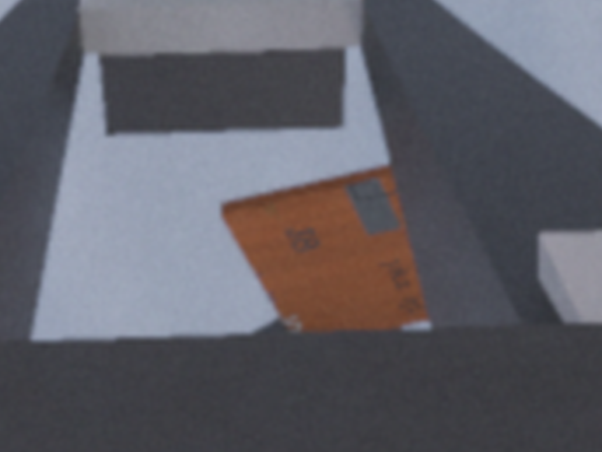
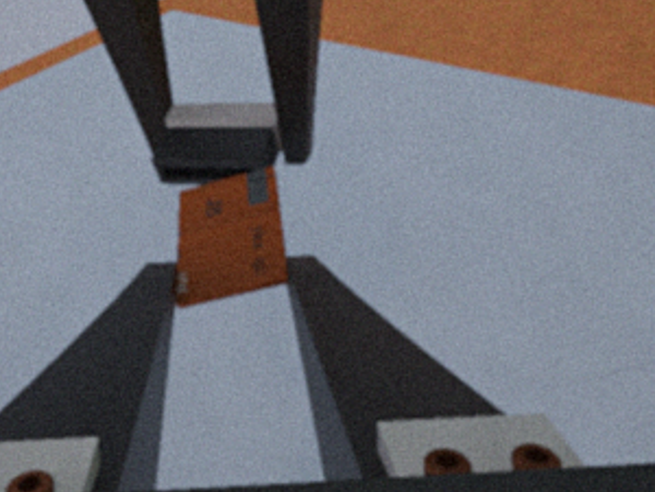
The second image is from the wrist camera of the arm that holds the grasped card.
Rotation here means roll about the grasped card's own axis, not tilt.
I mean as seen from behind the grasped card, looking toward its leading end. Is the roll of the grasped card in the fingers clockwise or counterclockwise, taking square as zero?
Counterclockwise
